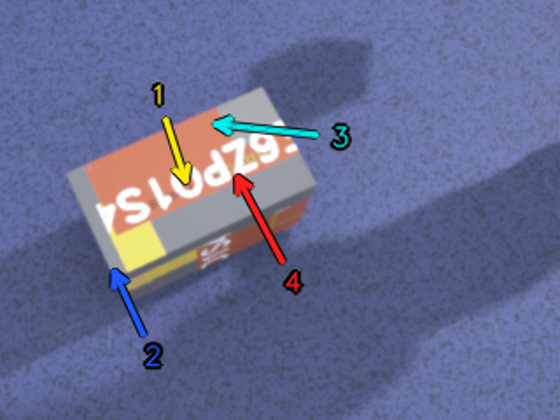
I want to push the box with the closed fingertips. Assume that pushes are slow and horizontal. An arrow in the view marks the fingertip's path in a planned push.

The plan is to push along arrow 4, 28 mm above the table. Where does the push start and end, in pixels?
From [282, 261] to [237, 177]

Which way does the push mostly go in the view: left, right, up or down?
up

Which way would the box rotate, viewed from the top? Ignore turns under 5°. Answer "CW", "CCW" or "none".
CCW
